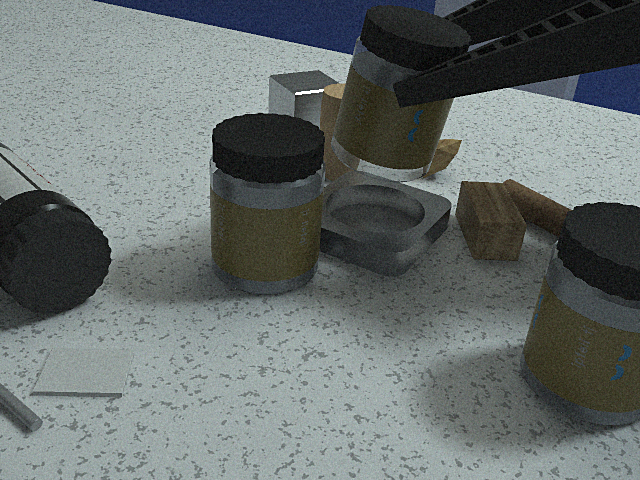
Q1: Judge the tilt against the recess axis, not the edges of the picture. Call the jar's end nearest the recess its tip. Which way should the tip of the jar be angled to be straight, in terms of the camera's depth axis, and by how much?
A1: Toward the camera, 3.6°
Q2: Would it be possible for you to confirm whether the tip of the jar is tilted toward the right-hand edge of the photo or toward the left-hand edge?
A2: It is tilted toward the left-hand edge.
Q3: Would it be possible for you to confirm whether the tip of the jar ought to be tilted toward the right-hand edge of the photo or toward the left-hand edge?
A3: It ought to be tilted toward the right-hand edge.
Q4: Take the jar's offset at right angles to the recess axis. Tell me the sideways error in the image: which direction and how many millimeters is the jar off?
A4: Left, 1.1 mm
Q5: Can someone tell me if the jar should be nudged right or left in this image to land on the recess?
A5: It should be nudged right.
